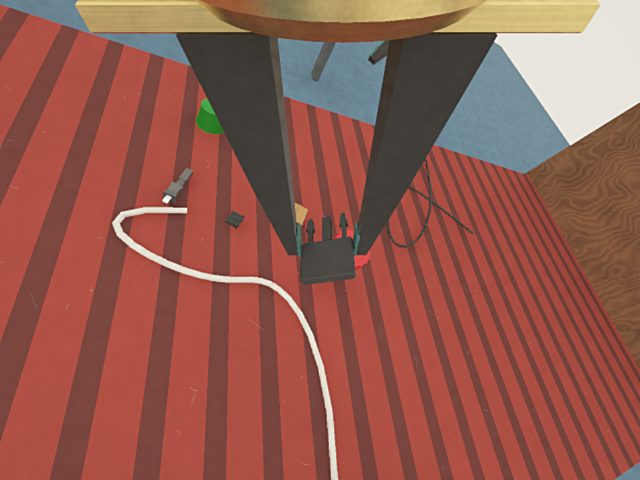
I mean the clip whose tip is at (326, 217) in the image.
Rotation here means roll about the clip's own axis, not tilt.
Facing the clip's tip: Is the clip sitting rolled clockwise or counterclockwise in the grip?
Clockwise

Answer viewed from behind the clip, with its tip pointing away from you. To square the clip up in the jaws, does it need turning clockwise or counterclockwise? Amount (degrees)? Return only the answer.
17.2 deg clockwise

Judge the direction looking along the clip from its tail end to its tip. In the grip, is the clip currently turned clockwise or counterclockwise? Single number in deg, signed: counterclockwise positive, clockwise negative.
17.2
